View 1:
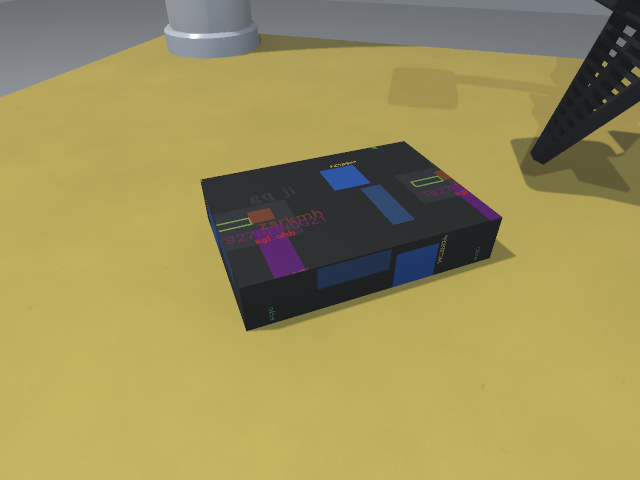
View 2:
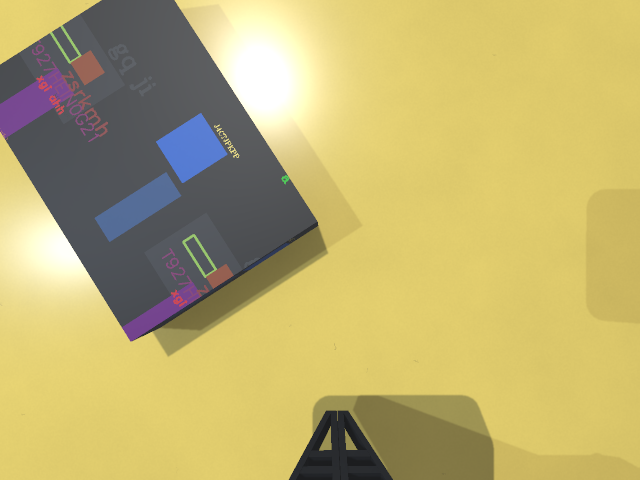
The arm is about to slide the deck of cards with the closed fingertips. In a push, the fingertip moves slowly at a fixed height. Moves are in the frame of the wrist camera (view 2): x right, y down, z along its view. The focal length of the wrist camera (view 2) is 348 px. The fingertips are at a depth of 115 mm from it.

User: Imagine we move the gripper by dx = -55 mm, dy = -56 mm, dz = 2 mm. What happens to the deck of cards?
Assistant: It slides, and turns clockwise by about 10° (seen from above).

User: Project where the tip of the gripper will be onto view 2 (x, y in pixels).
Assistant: (174, 247)
